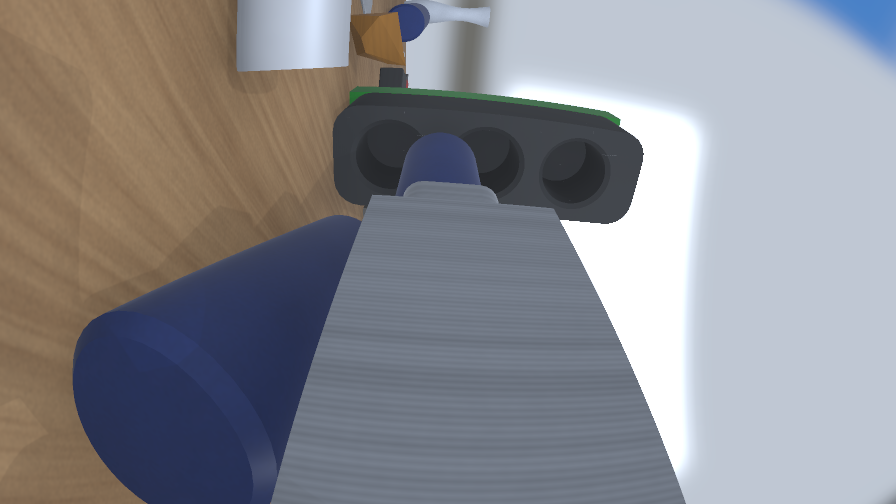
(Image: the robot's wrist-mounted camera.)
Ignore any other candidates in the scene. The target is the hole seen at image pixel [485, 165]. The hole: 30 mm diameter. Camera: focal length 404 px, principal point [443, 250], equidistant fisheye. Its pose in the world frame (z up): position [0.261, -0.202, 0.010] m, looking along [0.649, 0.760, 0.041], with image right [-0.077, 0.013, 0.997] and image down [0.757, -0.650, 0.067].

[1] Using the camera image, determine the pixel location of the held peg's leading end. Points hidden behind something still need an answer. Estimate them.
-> [440, 165]

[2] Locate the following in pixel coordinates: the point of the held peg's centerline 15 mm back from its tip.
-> [439, 179]

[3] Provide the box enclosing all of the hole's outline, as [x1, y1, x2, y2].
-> [450, 131, 520, 197]

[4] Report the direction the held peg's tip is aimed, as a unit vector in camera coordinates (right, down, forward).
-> [0.00, -0.54, 0.84]

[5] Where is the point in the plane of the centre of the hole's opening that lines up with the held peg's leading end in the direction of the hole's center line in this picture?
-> [440, 161]

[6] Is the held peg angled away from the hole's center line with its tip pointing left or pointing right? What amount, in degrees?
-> right, 0.2 degrees

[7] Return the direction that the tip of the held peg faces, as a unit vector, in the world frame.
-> [0.14, 0.99, 0.00]

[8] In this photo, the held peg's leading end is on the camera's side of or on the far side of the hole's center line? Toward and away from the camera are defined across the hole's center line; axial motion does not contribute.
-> camera's side

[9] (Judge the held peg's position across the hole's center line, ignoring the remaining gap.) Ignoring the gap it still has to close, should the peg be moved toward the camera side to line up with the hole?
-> No

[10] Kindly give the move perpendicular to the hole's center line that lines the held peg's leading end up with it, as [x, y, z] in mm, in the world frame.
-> [0.1, 0.0, 19.2]

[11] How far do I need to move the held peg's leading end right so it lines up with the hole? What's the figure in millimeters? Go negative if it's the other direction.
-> 19

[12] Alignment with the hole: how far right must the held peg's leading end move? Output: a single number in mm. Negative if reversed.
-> 19

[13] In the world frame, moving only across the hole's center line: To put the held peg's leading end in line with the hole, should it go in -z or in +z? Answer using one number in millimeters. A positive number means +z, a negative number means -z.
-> 19
